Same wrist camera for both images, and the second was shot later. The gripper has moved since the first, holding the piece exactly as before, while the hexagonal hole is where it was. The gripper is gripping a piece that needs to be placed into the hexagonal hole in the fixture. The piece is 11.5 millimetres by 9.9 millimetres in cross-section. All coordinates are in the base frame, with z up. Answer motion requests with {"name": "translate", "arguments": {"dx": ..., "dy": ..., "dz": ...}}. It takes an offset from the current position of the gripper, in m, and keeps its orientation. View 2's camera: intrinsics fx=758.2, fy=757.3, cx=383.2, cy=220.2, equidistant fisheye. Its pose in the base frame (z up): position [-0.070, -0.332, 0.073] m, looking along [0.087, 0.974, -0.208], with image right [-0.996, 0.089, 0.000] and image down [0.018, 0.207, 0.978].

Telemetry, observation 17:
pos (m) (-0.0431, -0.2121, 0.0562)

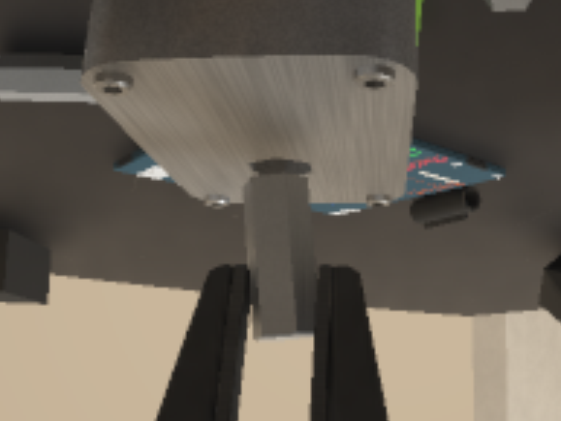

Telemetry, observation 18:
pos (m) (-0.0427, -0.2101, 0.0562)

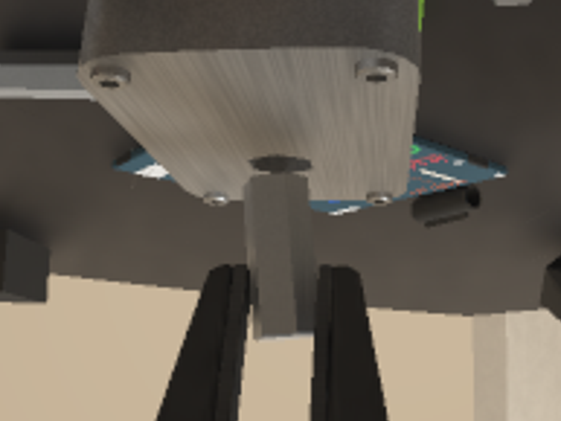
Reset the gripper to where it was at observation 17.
{"name": "translate", "arguments": {"dx": -0.0004, "dy": -0.0020, "dz": 0.0000}}
